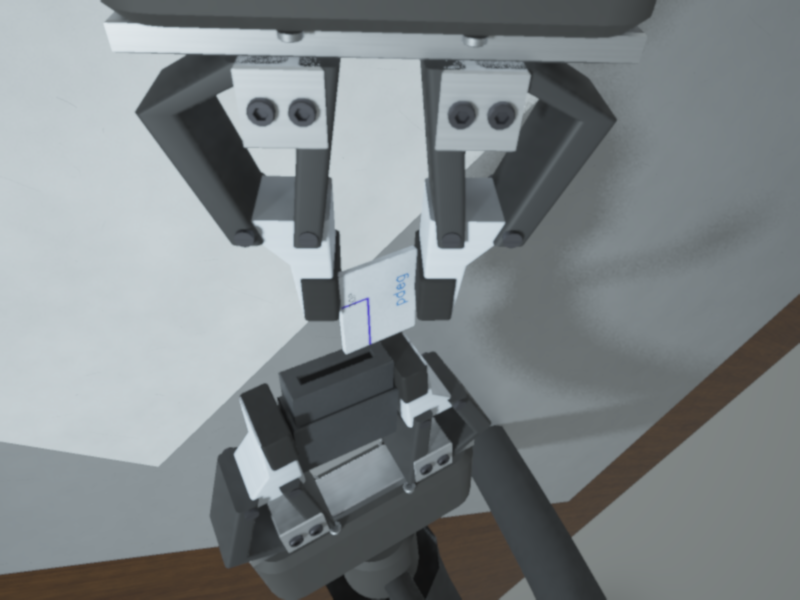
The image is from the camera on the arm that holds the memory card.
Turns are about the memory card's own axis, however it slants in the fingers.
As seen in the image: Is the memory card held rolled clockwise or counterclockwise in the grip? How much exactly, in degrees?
27° counterclockwise

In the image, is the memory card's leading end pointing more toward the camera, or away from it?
Away

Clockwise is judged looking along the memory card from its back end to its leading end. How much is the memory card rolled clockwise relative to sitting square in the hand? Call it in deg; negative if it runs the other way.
-27

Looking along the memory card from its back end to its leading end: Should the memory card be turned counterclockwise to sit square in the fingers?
No
